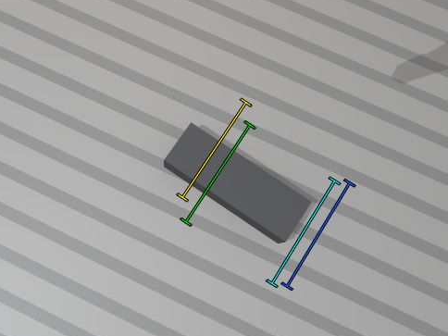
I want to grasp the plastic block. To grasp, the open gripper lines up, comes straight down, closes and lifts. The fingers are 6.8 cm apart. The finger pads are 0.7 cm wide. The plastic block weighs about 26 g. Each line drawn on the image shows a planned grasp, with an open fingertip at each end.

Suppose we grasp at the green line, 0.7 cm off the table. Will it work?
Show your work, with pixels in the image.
Open fingertips: (185, 222) and (249, 124)
Way in: clear.
The fingers overlap it by 0.6 cm from their tips.
Width at the pads: 2.6 cm
Once gripped, the pads press on it head-on.
Weight: about 26 g
Center of mass: (234, 183), 1.1 cm horizontally from the middle of where it's gripped
The pads can hold that.
Answer: Yes
